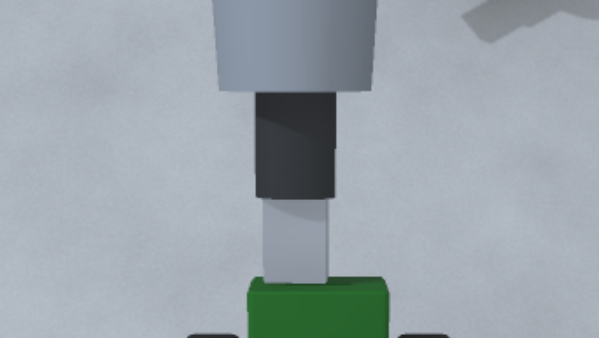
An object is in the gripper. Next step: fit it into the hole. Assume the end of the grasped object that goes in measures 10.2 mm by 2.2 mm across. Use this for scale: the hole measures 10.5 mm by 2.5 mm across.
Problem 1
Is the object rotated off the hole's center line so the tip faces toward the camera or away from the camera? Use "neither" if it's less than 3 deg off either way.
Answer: neither
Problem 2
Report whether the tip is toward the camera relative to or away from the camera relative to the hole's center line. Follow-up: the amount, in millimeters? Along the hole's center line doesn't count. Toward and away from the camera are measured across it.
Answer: toward, 0.2 mm
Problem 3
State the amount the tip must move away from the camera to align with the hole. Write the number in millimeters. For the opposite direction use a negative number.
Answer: 0.2
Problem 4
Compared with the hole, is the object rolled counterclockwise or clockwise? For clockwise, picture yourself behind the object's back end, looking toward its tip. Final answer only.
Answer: clockwise
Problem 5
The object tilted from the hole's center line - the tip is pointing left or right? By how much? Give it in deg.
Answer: 0.0 deg
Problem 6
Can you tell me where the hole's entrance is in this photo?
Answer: (318, 283)
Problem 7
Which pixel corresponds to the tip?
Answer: (295, 282)
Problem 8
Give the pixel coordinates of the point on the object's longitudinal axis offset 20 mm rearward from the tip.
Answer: (295, 156)
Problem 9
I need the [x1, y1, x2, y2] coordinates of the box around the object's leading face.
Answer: [264, 280, 326, 283]
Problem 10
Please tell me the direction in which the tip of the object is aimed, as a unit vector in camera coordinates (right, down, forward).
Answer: [0.00, 0.99, 0.14]
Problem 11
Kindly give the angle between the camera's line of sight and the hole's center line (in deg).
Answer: 79.8 deg
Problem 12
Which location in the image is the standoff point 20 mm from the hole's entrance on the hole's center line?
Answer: (318, 158)
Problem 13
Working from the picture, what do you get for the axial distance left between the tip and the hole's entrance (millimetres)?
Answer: 0.3 mm
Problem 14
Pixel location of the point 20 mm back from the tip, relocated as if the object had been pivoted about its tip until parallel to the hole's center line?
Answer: (295, 156)
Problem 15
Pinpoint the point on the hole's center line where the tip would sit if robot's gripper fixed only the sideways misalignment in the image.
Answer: (318, 281)
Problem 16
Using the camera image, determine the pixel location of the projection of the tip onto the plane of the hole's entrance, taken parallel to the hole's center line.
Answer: (295, 284)
